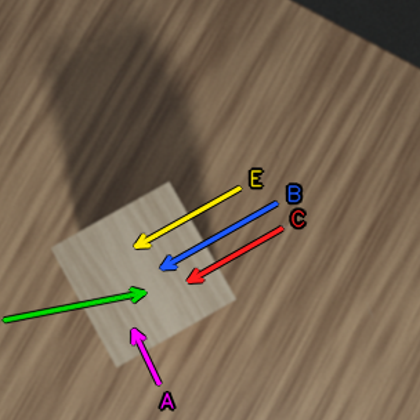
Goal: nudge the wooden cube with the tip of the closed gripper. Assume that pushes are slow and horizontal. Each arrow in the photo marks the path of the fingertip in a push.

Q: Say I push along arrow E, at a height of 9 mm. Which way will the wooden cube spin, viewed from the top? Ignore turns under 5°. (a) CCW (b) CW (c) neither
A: a
